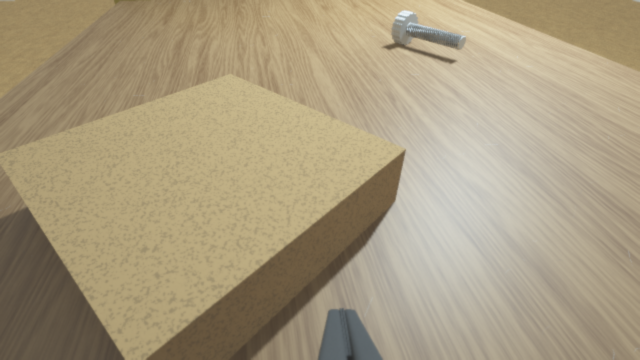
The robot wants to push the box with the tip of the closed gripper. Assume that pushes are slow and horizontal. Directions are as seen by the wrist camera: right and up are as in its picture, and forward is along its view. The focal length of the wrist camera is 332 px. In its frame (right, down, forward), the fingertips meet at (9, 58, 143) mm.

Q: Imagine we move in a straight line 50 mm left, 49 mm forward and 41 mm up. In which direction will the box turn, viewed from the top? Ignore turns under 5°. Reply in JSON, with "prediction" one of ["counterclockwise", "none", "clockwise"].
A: {"prediction": "none"}

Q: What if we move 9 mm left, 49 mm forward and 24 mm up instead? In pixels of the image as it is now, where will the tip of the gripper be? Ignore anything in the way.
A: (321, 239)
